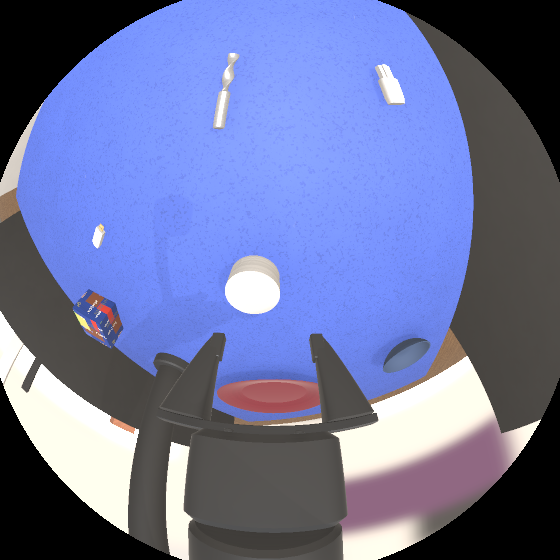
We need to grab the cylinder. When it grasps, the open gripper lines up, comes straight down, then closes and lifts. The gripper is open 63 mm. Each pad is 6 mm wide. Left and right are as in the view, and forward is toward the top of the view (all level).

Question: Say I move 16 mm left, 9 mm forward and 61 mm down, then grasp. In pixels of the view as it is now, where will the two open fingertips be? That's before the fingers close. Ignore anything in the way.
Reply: [221, 279] and [285, 279]

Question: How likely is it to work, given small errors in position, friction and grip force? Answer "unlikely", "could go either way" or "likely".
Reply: likely

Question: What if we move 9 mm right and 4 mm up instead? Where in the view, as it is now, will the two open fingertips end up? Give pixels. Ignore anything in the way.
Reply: [237, 340] and [322, 340]

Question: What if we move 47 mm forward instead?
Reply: [210, 287] and [318, 287]

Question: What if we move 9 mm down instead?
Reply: [227, 327] and [308, 327]

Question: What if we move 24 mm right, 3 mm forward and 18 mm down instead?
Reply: [257, 316] and [335, 315]
